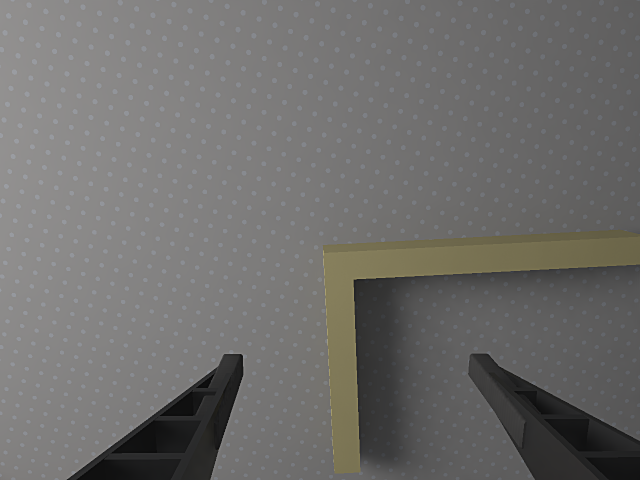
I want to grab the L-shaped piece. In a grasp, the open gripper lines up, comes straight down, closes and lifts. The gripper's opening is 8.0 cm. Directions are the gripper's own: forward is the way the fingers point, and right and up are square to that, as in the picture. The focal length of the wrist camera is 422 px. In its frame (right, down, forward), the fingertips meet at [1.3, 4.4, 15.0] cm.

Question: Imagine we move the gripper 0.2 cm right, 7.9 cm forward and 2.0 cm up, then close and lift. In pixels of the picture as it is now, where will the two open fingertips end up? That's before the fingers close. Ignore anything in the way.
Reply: [269, 258] and [420, 258]

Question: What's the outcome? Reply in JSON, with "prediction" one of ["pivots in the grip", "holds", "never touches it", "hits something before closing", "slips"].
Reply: {"prediction": "hits something before closing"}

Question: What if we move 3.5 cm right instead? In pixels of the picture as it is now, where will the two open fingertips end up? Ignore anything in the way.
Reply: [343, 364] and [566, 364]

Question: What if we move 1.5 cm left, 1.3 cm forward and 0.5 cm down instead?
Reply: [211, 359] and [417, 359]

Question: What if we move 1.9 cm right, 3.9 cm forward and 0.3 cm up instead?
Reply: [301, 315] and [480, 315]

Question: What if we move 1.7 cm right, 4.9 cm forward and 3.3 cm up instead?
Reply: [297, 246] and [473, 246]

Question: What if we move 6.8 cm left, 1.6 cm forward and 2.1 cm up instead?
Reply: [69, 293] and [279, 293]

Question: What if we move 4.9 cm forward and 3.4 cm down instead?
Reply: [262, 382] and [427, 381]

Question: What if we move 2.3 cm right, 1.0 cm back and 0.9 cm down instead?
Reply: [308, 403] and [546, 403]

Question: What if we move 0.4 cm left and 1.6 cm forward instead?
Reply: [239, 345] and [443, 345]
